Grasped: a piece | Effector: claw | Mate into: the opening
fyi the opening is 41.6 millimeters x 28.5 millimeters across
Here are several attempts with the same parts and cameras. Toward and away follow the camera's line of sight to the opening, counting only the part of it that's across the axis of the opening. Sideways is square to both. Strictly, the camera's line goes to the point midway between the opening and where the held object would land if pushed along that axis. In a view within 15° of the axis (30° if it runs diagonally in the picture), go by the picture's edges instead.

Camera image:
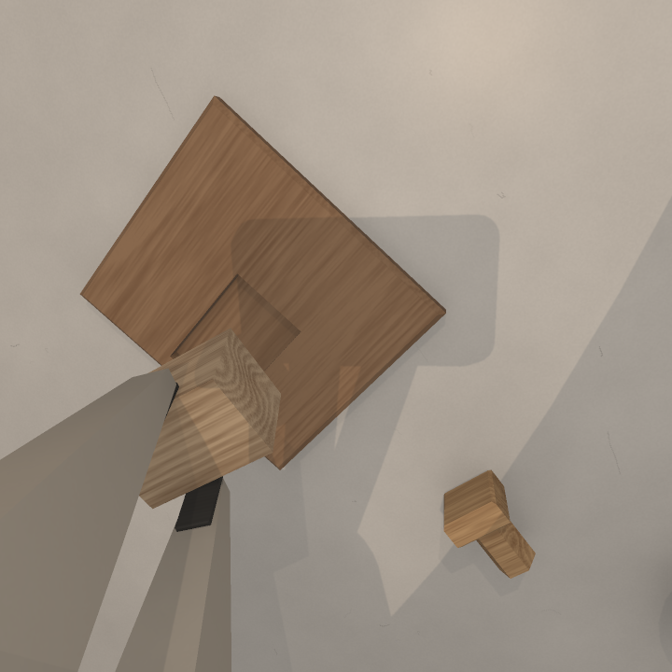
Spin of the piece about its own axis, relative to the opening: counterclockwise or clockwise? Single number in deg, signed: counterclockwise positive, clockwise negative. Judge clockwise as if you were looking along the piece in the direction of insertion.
-19

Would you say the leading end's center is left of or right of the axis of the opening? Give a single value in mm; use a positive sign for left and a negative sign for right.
-2.3

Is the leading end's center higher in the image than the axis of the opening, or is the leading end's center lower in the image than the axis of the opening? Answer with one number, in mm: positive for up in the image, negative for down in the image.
-3.5
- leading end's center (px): (202, 390)
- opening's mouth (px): (233, 344)
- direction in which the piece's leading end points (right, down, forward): [-0.01, -0.48, 0.88]

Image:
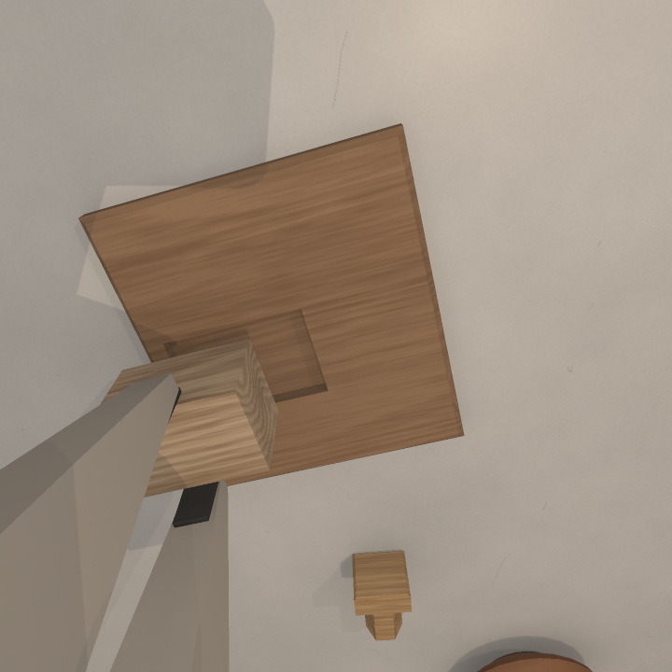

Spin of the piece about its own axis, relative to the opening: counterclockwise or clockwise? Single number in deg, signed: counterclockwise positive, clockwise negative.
0

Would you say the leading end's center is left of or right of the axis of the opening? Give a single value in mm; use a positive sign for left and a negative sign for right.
10.5

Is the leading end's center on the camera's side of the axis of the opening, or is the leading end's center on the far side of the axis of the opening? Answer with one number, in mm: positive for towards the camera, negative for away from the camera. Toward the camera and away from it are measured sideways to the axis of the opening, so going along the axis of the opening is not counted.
-9.7
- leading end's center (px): (202, 390)
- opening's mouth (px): (247, 367)
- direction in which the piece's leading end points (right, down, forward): [-0.01, -0.48, 0.88]
